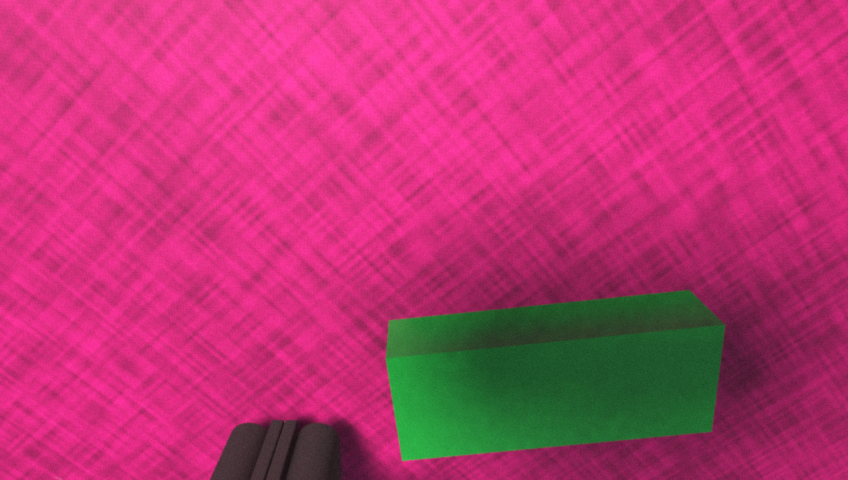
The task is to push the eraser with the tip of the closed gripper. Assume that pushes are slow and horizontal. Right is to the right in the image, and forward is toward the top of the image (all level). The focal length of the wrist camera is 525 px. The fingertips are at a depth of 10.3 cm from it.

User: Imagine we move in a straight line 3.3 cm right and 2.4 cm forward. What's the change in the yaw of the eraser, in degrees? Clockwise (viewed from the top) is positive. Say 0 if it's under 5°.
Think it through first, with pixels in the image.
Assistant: The push goes from [289, 459] to [459, 353].
In the image, it goes mostly right.
The center of mass is at [546, 374].
The push's line passes above the center of mass.
Pushing right, above the center of mass, turns it clockwise.
Answer: 17
